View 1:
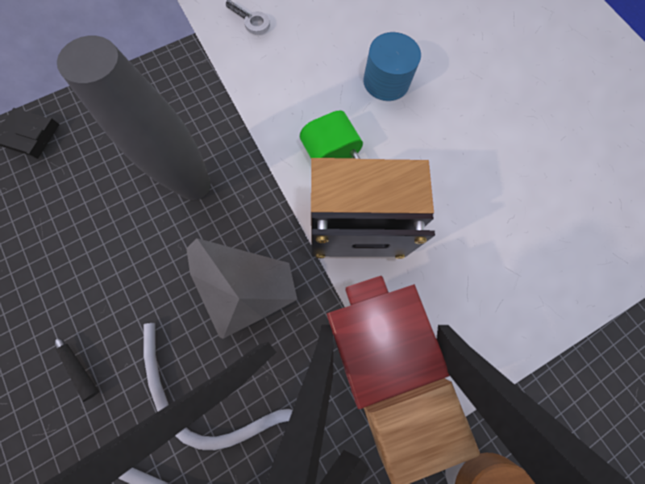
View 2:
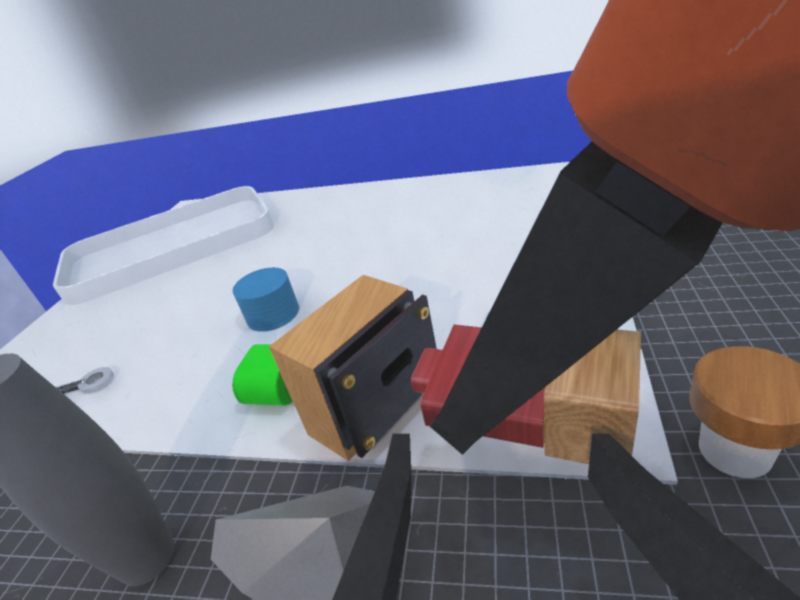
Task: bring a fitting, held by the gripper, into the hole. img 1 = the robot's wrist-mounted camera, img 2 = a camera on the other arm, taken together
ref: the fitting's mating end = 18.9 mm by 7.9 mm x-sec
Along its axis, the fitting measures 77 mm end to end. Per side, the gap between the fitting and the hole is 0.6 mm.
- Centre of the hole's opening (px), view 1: [370, 246]
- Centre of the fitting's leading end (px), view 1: [363, 281]
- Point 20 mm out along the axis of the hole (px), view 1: [372, 282]
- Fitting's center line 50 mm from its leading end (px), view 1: [401, 388]
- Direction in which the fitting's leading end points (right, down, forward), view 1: [-0.31, -0.92, 0.22]
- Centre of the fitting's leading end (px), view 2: [419, 368]
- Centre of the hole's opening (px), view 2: [397, 367]
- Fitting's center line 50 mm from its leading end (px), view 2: [551, 388]
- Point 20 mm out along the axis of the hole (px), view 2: [433, 383]
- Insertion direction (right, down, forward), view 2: [-0.76, -0.25, 0.60]
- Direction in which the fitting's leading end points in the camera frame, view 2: [-0.92, -0.08, 0.39]
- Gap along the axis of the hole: 21.5 mm
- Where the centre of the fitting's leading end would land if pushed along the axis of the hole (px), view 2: [379, 351]
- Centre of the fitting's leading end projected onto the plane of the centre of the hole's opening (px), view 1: [361, 238]
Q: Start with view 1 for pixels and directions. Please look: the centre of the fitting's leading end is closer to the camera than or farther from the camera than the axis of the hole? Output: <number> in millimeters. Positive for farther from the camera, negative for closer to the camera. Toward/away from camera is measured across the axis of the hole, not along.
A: -16.4
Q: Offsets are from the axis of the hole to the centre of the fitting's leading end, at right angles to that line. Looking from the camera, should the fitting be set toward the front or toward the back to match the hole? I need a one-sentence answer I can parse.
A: It should be set toward the back.
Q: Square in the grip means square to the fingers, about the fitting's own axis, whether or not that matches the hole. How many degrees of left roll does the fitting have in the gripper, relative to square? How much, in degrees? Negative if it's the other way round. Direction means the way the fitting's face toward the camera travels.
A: -0.4
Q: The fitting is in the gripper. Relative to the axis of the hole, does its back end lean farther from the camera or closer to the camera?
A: Farther
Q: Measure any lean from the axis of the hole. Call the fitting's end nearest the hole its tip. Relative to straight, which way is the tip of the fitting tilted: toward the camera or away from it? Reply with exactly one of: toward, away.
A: toward
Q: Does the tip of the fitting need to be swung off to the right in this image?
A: Yes.
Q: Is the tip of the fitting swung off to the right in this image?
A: No.
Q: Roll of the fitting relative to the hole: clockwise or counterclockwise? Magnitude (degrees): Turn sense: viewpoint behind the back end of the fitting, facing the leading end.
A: Counterclockwise, 1.7 degrees
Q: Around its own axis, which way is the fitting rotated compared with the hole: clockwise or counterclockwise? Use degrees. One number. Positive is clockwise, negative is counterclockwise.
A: -1.7
